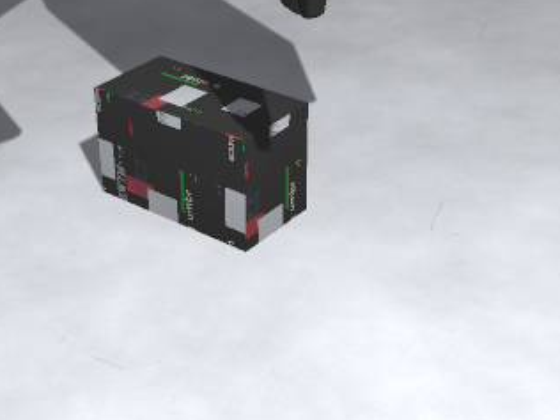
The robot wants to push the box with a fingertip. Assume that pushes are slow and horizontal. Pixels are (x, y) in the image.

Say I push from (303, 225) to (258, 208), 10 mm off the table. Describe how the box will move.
It slides along with almost no turn.
